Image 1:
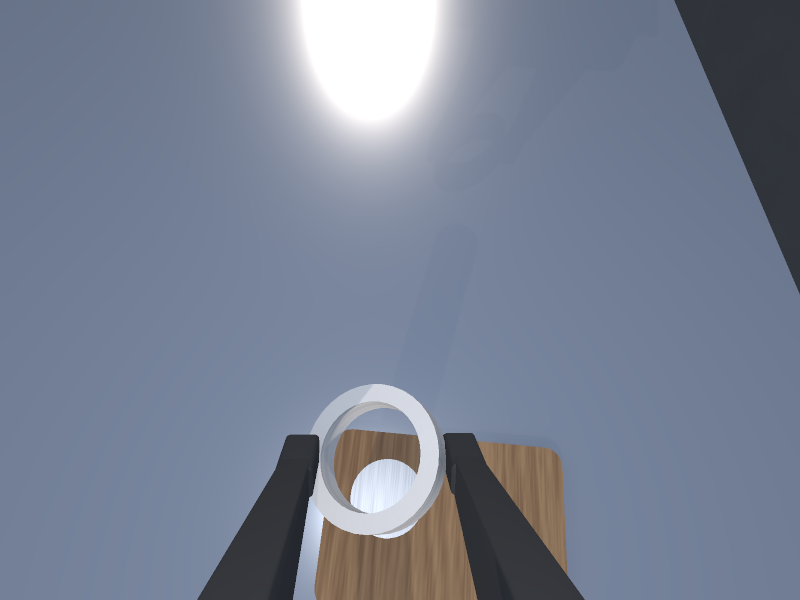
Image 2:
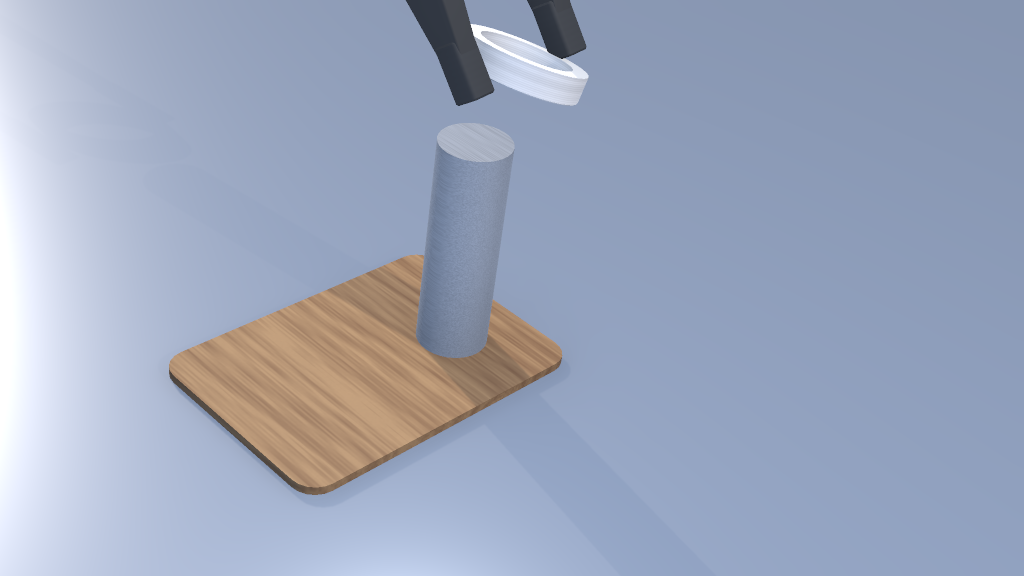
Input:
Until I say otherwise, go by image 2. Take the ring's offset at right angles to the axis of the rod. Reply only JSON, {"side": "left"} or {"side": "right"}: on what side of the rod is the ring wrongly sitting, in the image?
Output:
{"side": "right"}
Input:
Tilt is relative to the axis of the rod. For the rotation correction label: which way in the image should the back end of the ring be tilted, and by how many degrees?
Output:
Left, 14°
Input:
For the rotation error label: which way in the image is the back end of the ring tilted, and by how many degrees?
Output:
Right, 14°
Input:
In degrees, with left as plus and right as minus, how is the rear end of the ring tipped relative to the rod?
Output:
-14°
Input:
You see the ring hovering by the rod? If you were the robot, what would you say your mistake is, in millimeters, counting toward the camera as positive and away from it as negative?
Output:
+3 mm
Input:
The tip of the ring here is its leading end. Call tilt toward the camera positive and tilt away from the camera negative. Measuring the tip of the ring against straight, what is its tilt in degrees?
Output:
+16°
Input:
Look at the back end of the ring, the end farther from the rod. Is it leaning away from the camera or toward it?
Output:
Away
